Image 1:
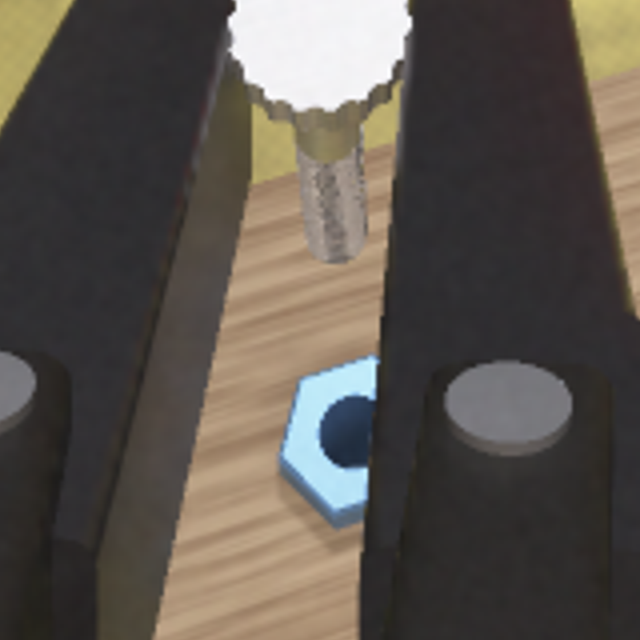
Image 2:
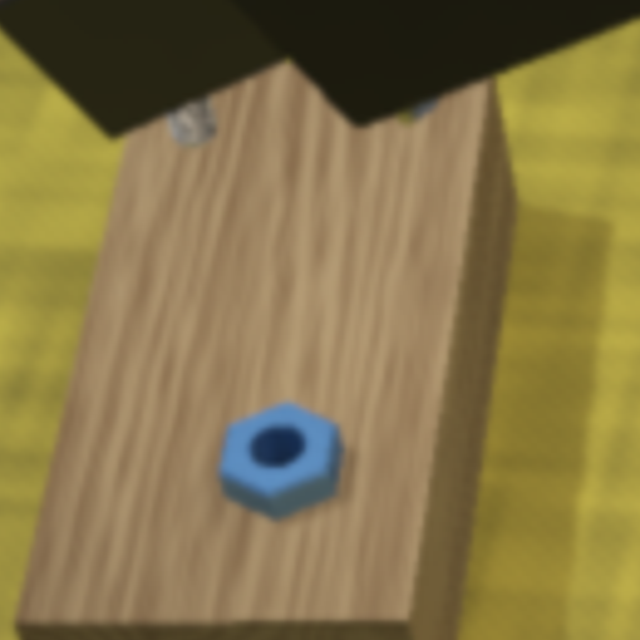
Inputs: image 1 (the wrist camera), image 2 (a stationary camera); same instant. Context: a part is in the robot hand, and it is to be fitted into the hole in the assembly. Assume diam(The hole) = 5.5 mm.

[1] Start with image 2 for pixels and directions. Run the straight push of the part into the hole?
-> Yes. It's lined up and straight, so slide it straight in.
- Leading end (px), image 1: (336, 234)
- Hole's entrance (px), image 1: (354, 432)
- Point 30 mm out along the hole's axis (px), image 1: (343, 292)
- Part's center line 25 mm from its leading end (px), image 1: (322, 58)
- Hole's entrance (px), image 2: (277, 446)
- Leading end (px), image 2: (195, 132)
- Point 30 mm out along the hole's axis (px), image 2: (217, 219)
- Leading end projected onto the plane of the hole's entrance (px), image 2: (278, 447)
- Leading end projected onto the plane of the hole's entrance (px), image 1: (352, 434)
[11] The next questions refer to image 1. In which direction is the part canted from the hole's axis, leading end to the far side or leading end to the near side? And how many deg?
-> 0°
